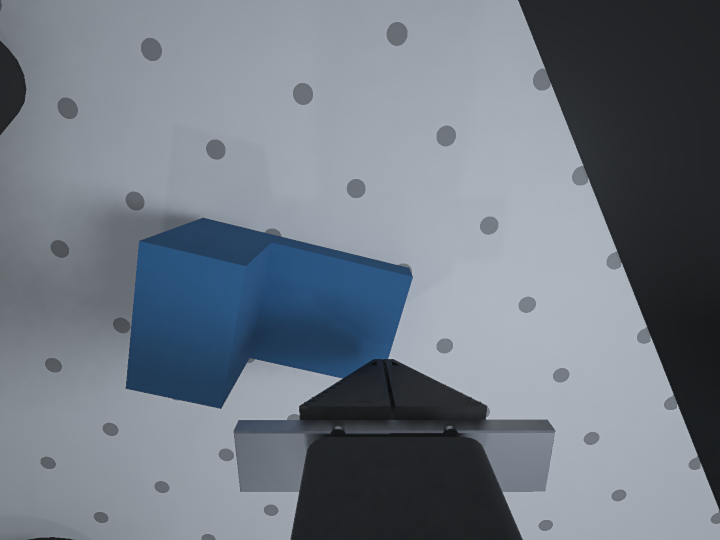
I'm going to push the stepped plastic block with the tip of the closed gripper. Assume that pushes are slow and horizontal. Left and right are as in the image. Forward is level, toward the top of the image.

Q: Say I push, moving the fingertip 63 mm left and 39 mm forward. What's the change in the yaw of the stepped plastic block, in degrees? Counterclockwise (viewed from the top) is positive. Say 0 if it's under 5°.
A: 14
